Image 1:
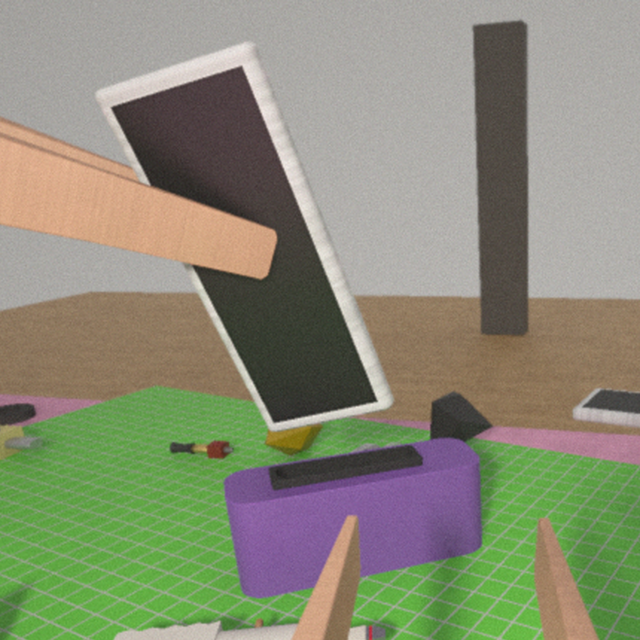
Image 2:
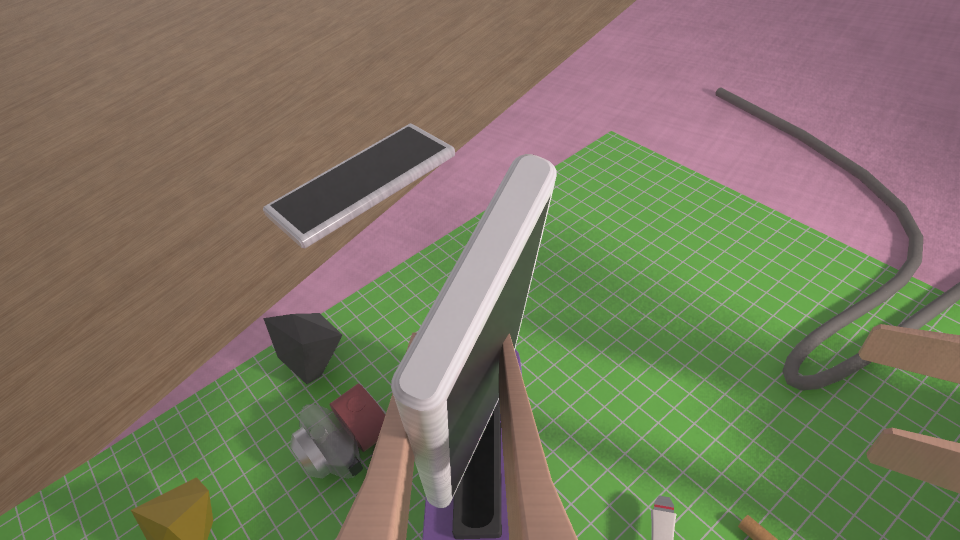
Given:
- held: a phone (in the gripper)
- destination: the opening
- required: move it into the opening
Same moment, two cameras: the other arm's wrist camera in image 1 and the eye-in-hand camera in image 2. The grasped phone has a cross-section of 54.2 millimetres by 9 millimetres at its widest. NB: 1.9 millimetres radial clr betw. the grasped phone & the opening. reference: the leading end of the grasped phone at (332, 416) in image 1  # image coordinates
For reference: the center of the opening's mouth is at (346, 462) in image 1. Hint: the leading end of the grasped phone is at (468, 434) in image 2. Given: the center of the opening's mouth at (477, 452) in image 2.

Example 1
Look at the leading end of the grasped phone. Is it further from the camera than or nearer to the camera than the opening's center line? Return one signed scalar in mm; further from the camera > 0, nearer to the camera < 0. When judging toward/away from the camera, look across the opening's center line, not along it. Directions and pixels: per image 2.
-3.3
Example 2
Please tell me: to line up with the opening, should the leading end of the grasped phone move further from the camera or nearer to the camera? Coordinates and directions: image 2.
Further
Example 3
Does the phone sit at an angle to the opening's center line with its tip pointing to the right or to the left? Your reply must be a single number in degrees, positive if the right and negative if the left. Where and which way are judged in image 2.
-4
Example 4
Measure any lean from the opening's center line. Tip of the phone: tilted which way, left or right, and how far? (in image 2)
4° to the left
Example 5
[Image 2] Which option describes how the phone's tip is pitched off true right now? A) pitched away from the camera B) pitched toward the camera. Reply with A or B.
A
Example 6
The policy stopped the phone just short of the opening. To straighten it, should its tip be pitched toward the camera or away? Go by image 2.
Its tip should be pitched toward the camera.
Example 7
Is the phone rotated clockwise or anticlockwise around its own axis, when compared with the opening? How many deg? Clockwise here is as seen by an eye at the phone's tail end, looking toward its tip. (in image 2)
Clockwise, 25 degrees
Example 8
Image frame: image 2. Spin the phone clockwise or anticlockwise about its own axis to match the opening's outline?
Anticlockwise
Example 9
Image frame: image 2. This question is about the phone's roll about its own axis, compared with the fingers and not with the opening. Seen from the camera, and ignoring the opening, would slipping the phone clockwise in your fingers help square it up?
No
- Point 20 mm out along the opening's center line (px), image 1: (341, 417)
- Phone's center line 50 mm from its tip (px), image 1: (282, 307)
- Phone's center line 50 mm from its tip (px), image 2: (471, 395)
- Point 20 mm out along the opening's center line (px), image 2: (471, 425)
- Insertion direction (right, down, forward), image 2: [0.11, 0.70, 0.71]
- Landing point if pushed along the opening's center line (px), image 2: (475, 461)
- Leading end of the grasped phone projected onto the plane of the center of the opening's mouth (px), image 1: (337, 462)
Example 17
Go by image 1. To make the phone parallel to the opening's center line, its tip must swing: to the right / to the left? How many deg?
Left, 16 degrees
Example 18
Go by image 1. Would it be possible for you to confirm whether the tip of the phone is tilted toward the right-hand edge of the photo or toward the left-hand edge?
It is tilted toward the right-hand edge.
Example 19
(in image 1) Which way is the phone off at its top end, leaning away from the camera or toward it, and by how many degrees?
Toward the camera, 11°
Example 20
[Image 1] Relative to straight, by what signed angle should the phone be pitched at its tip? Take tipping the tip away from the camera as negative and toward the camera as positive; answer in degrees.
+11°
